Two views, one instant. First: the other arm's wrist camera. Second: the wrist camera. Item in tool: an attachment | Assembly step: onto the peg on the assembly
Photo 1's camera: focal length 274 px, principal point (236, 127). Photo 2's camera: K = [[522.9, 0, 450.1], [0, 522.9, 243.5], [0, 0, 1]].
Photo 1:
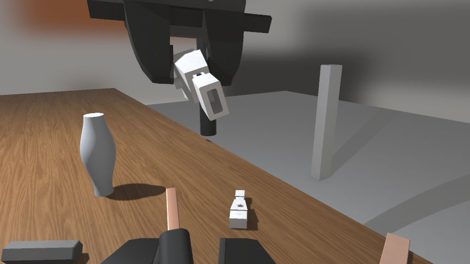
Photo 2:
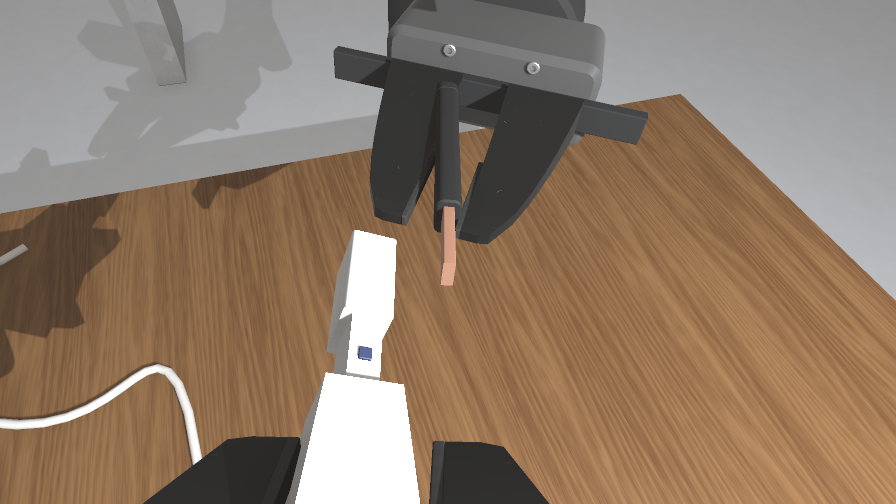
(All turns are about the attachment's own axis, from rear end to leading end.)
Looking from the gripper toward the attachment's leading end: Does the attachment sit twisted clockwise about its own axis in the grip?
Yes

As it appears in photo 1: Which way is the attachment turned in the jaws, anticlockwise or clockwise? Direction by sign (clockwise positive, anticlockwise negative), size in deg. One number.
-21

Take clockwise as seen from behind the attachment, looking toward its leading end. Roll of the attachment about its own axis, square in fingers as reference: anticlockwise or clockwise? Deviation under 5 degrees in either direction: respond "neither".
Clockwise
